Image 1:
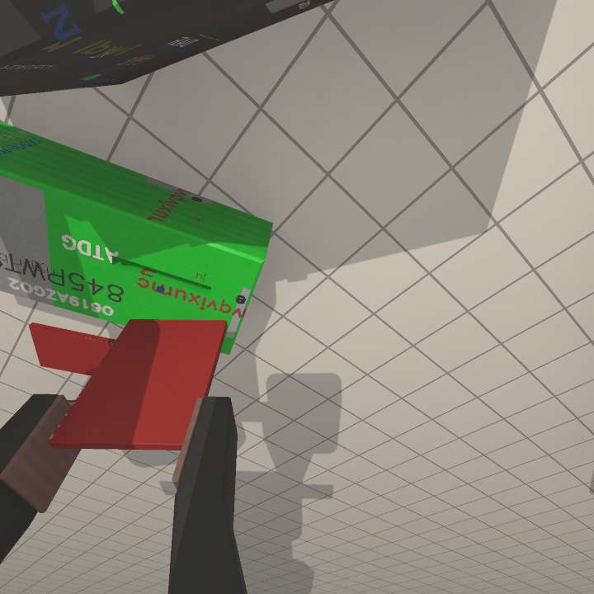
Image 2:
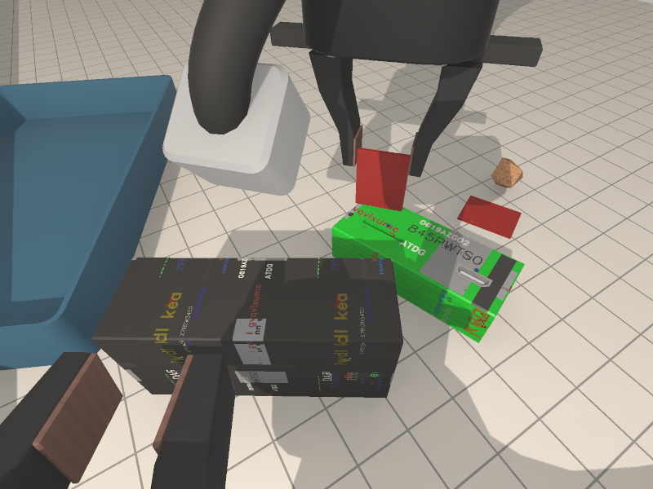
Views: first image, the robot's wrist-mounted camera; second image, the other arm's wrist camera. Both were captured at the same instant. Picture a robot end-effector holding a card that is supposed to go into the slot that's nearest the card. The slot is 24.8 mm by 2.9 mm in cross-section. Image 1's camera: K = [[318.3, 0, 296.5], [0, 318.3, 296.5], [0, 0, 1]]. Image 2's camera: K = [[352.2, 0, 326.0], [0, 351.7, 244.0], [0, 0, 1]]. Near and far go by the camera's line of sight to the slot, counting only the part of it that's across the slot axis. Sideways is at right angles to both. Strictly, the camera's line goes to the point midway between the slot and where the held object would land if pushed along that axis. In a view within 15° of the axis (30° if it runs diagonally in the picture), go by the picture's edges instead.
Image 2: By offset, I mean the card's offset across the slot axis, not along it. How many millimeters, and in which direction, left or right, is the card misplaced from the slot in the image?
4 mm, left

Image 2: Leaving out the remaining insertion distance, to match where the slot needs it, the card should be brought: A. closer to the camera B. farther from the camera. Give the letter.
A

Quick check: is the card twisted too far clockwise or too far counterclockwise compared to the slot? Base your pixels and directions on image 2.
counterclockwise
